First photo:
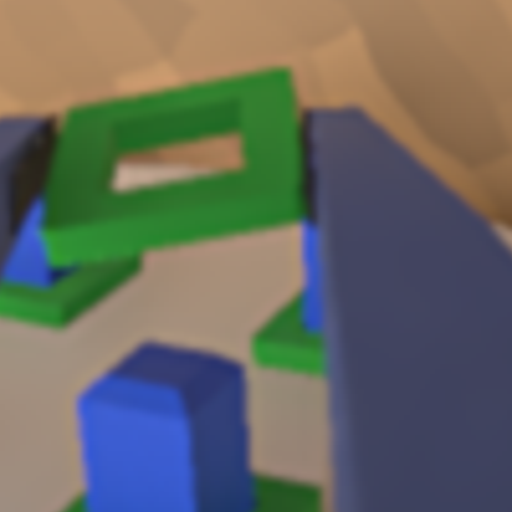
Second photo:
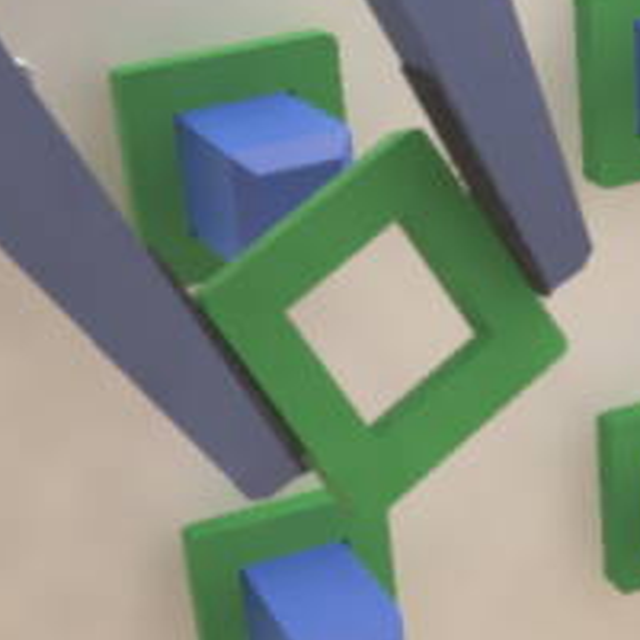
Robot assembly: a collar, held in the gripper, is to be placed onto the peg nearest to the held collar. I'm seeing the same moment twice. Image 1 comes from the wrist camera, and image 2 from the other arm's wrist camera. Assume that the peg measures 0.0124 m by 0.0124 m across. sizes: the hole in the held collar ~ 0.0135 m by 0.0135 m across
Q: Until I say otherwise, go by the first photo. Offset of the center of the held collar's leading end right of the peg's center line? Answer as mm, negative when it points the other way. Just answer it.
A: 3.5
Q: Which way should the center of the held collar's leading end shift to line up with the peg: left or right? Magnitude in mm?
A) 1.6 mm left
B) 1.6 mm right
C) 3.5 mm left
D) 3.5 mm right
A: C
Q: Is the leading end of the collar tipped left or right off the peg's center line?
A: Right
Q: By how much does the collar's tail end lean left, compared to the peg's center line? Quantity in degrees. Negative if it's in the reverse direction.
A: 10
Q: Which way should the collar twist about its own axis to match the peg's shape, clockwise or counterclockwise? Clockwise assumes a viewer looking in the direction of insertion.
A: Clockwise
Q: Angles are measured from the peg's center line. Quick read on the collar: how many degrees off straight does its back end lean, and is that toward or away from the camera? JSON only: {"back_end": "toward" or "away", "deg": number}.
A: {"back_end": "toward", "deg": 11}
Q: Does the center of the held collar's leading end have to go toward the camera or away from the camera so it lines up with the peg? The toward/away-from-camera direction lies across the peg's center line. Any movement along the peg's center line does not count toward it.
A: Toward
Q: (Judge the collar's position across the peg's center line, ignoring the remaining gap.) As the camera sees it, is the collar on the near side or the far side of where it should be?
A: the far side
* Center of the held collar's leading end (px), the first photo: (182, 179)
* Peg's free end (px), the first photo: (160, 363)
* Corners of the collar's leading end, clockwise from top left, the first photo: (75, 140), (299, 98), (310, 225), (48, 270)
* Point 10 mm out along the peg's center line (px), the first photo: (152, 271)
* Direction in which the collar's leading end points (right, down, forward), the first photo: [0.24, 0.89, 0.38]
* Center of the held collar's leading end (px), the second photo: (373, 322)
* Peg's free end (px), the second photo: (304, 208)
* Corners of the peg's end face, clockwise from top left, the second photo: (257, 175), (341, 157), (350, 241), (268, 259)
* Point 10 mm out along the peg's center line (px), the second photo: (343, 236)
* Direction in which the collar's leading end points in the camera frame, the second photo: [-0.31, -0.04, 0.95]
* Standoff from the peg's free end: 17.6 mm
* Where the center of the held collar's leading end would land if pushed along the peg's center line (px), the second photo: (302, 264)
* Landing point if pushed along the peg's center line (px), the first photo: (194, 342)
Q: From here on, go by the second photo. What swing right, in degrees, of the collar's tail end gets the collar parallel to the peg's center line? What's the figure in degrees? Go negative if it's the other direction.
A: -1
